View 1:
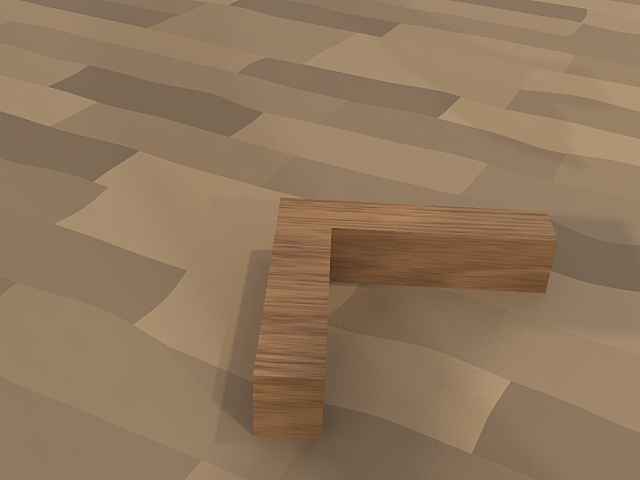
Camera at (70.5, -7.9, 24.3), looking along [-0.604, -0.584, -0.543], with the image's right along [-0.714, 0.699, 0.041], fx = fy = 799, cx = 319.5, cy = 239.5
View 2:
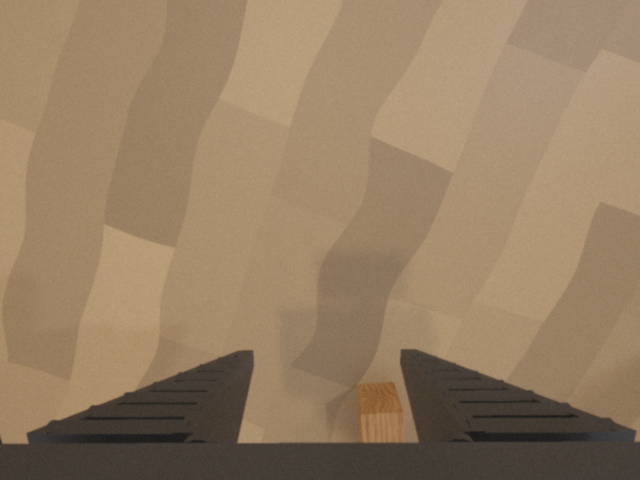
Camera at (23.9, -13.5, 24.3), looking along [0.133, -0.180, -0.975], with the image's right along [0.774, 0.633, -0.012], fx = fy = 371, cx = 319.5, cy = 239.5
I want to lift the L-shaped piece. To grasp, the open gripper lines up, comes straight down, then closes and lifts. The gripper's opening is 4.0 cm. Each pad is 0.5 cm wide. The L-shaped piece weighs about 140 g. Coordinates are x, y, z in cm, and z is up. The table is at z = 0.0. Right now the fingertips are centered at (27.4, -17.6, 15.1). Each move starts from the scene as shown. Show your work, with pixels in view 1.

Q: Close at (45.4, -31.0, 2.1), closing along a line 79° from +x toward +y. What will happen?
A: Open fingertips: (314, 226) and (358, 263)
Their height above the table: 2.1 cm
Way in: a finger hits the L-shaped piece at (314, 201).
Answer: A finger hits the L-shaped piece on the way in.

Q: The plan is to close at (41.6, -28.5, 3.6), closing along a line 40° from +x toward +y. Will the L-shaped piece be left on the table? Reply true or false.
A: Open fingertips: (425, 232) and (424, 192)
Their height above the table: 3.6 cm
Way in: clear.
Between the pads: nothing. They close 0.4 cm short of it.
Answer: true

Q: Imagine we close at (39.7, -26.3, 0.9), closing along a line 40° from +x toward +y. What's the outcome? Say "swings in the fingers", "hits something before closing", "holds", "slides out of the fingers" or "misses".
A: Open fingertips: (478, 283) and (472, 240)
Their height above the table: 0.9 cm
Way in: clear.
The fingers overlap it by 2.4 cm from their tips.
Width at the pads: 2.8 cm
Once gripped, the pads press on it head-on.
Weight: about 140 g
Center of mass: (365, 275), 6.7 cm horizontally from the middle of where it's gripped
The pads can hold that.
Answer: holds

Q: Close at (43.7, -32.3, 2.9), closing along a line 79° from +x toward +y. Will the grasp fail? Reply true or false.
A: Open fingertips: (321, 192) and (365, 226)
Their height above the table: 2.9 cm
Way in: a finger hits the L-shaped piece at (367, 225).
Answer: true
